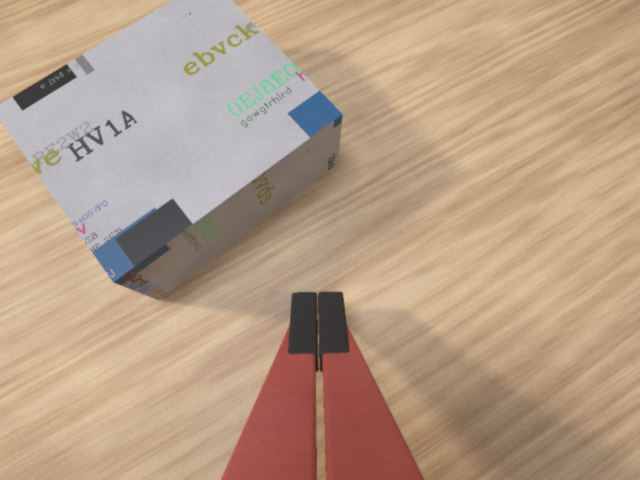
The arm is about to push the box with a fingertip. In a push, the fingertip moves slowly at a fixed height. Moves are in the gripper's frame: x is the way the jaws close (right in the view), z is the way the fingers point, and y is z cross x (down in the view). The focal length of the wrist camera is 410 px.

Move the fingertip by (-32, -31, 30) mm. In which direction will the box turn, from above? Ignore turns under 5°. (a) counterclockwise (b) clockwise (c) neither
c
